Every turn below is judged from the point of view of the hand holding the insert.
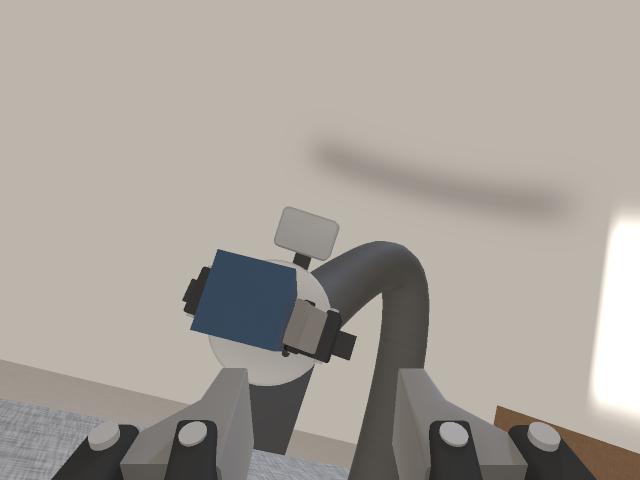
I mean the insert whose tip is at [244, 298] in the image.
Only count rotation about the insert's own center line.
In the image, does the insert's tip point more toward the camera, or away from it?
toward
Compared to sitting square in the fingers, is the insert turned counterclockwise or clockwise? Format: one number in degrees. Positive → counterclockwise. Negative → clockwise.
-5
